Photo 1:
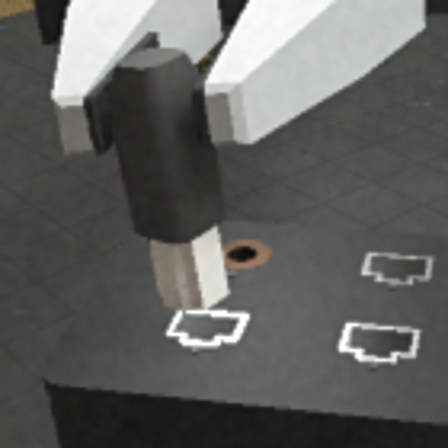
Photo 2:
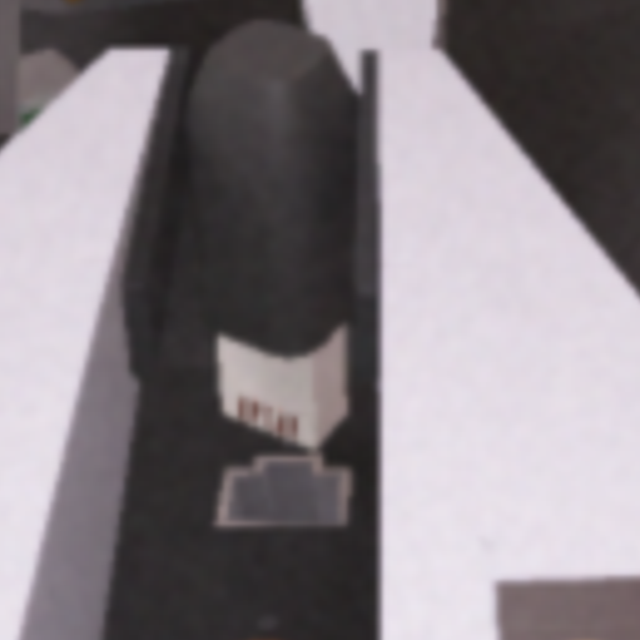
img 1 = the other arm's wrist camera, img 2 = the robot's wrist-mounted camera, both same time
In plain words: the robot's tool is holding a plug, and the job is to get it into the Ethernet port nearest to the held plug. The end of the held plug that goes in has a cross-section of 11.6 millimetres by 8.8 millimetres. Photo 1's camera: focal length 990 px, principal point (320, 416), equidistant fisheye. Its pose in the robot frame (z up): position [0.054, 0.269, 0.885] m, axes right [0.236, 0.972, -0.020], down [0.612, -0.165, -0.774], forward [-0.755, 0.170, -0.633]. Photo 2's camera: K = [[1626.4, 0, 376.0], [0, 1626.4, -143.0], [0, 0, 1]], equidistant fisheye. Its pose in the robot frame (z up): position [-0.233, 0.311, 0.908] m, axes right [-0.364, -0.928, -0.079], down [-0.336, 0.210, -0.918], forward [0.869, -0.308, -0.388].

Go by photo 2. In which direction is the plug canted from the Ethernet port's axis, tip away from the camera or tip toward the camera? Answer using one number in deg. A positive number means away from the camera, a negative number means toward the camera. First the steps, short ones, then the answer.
If it were straight, the plug would be seen about 48° from end-on
It's seen about 47° from end-on
Its back end leans 48 - 47 = 1° toward the camera, so its tip points away from the camera
Answer: 1
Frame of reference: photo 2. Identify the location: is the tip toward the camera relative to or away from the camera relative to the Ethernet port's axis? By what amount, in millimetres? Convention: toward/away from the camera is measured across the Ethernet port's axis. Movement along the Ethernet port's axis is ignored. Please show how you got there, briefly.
Photo 2: tip at (284, 414), Ethernet port at (284, 497)
Photo 1: tip at (194, 295), Ethernet port at (207, 324)
Let g be the gap along the axis, d the offset away from photo 2's camera, and s the offset to the right in photo 2
s ≈ 1.5 mm
In photo 2 it looks 9.0 mm out along the axis: 0.71 g + 0.71 d = 9.0
In photo 1 it looks 5.6 mm out along the axis: 0.83 g - 0.55 d + 0.07 s = 5.6
Solving: g = 9.0 mm, d = 3.6 mm
Answer: 3.6 mm away
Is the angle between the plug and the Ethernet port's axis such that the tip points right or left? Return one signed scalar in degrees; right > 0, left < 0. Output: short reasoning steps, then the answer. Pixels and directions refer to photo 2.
Tip at (284, 414)
30 mm back along its center line: (275, 192)
If it were straight, that would be at (251, 191)
The difference has a component of 23.1 px right
At about 10.16 px/mm, that's 23.1 / 10.16 = 2.3 mm
Its back end leans asin(2.3 / 30) = 4° that way, so its tip points left
Answer: -4
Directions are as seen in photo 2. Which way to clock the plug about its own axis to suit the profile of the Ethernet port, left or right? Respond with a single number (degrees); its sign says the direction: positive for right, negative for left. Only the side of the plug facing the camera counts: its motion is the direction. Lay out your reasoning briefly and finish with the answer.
Across its tip, its midline runs from (239, 396) to (331, 432)
Matched to the Ethernet port, that would run from (231, 412) to (338, 416)
So it's rolled about 26° left
Answer: 26
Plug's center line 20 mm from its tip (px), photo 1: (175, 199)
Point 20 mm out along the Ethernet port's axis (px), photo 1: (198, 234)
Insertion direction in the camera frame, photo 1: [0.02, 0.77, 0.63]
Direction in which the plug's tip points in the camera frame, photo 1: [0.10, 0.79, 0.61]
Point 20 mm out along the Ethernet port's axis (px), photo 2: (262, 363)
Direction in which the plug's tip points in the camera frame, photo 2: [0.00, 0.92, 0.40]
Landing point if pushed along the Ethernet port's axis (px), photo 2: (293, 472)
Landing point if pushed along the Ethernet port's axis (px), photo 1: (198, 335)
